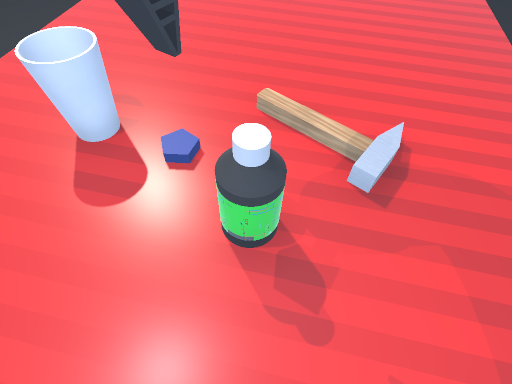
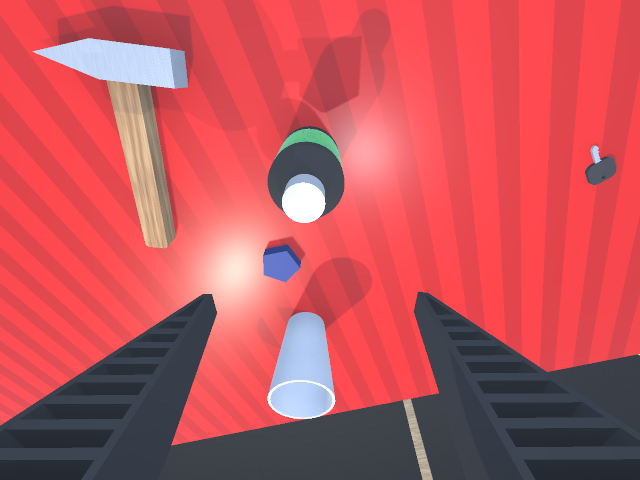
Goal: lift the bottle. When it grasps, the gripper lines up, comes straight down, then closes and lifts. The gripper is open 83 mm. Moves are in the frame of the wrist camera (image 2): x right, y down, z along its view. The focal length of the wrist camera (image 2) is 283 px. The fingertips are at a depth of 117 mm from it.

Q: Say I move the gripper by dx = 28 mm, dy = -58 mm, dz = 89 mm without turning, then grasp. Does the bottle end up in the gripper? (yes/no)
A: no
